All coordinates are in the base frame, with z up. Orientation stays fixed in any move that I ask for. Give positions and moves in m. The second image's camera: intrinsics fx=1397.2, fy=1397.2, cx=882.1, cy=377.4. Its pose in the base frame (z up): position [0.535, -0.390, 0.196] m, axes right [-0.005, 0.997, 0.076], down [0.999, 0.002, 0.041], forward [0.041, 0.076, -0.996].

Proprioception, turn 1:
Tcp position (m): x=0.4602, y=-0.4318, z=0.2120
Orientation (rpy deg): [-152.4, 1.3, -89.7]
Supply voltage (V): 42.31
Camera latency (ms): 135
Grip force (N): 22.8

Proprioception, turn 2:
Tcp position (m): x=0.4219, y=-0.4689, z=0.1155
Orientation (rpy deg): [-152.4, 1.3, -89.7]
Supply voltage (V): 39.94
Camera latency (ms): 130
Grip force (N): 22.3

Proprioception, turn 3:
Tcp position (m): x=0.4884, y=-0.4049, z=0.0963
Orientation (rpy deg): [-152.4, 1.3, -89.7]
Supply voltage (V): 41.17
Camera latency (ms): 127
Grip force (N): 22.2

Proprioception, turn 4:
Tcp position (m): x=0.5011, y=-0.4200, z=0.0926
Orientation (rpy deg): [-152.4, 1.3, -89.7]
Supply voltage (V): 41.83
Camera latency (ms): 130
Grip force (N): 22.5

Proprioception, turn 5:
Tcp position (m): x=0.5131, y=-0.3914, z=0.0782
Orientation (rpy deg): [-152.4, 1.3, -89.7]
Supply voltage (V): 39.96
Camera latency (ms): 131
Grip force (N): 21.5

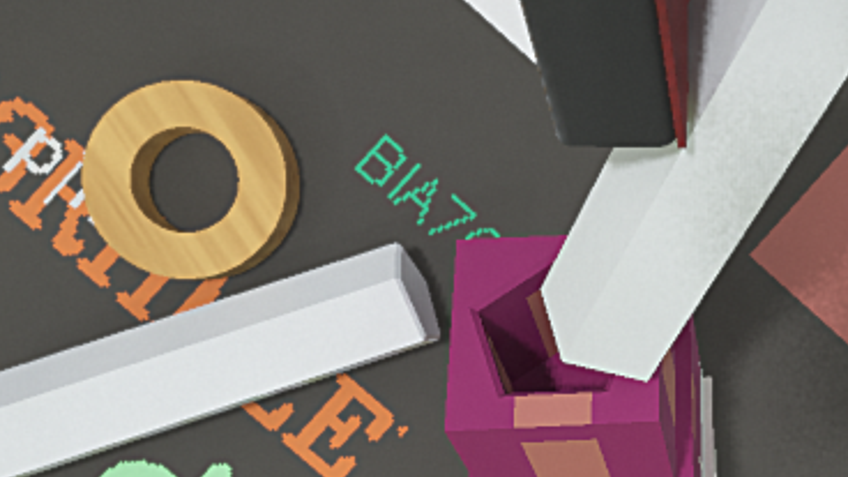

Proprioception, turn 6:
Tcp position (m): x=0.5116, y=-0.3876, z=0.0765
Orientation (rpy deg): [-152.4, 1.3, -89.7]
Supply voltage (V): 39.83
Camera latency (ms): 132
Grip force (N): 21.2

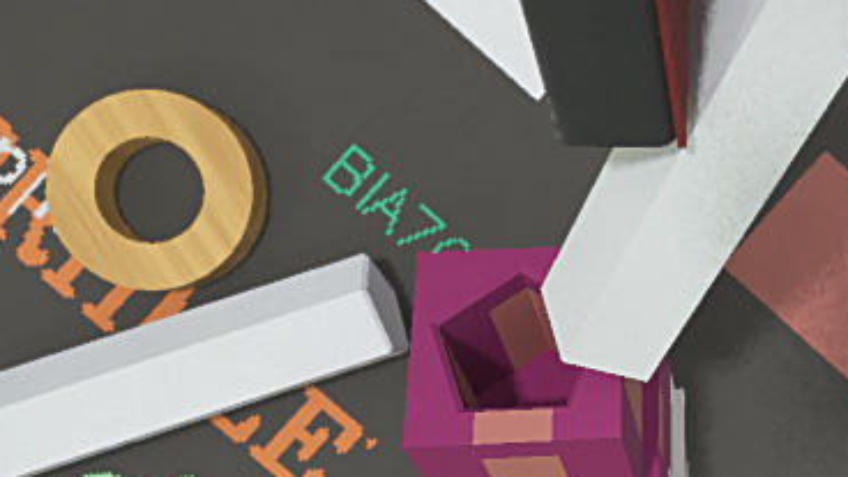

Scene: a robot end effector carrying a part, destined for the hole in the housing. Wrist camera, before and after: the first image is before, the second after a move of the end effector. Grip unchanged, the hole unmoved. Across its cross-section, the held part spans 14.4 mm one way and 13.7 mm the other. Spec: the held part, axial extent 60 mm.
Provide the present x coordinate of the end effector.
0.5116
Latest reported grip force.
21.2 N
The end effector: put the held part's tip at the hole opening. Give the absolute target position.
x=0.5133, y=-0.3973, z=0.0733
